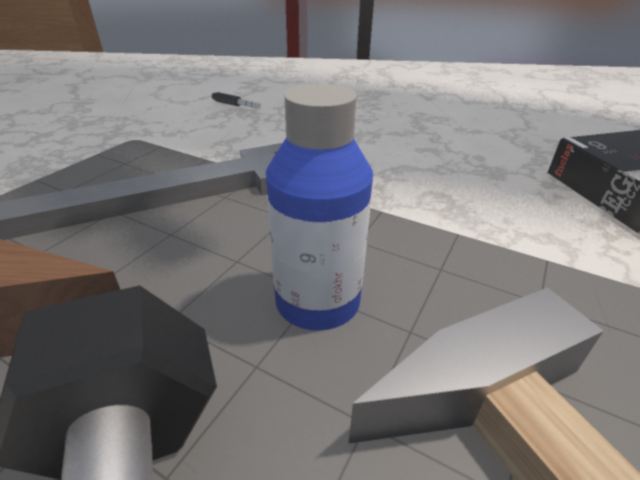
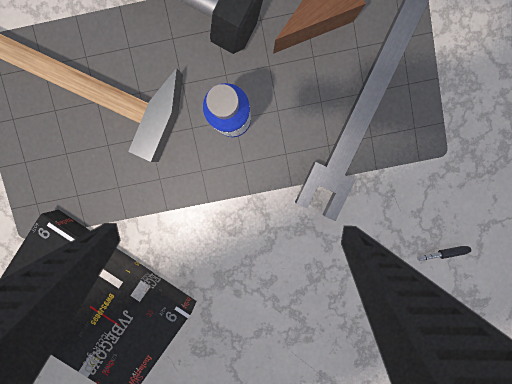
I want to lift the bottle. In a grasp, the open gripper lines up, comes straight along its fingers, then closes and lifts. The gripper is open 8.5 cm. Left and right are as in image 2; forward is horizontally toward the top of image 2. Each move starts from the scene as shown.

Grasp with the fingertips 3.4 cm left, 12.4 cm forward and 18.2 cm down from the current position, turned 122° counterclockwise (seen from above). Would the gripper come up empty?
Yes

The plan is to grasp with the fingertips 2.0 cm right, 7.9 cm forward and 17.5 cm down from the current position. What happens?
A finger hits the bottle on the way in.

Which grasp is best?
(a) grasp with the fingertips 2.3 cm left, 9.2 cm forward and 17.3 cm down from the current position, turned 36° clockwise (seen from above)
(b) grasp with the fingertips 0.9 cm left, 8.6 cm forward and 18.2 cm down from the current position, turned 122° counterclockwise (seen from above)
(a)

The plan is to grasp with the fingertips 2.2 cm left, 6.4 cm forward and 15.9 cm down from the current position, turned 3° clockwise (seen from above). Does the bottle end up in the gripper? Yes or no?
No

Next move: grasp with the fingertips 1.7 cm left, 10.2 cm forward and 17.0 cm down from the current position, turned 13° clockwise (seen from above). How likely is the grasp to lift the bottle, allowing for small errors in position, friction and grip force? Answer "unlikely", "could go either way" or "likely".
unlikely

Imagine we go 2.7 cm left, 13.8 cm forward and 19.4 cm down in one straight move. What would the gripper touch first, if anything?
Nothing

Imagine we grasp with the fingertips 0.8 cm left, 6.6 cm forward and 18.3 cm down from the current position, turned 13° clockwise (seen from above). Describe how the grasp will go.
It slips out of the fingers as they lift.

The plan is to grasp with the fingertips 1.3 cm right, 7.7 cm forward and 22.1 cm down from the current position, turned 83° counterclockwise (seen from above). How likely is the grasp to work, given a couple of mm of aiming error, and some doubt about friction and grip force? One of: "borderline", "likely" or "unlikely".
unlikely

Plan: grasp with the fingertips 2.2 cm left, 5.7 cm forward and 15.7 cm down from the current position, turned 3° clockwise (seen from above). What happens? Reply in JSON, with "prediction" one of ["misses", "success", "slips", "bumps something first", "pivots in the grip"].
{"prediction": "misses"}
